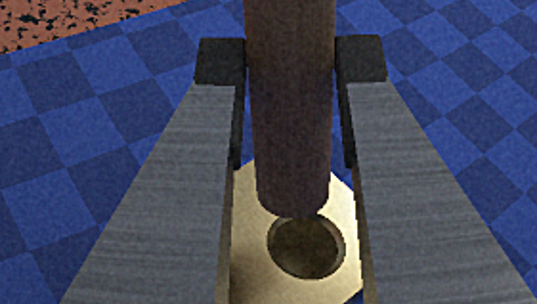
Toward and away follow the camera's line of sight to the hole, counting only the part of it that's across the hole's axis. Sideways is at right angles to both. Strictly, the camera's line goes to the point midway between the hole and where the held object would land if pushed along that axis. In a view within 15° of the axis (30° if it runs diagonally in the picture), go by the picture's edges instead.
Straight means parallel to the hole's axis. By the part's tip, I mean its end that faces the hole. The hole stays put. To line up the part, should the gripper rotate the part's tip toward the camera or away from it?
Rotate the tip 1.7° away from the camera.
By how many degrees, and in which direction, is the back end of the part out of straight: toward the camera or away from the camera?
1.7°, away from the camera
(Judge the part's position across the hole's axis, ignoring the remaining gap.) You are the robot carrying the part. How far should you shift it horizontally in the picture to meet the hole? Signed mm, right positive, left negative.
+10 mm
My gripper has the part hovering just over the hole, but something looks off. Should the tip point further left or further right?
Further left.
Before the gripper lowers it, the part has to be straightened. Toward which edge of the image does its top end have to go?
Right
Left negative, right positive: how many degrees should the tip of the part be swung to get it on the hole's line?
-16.2°
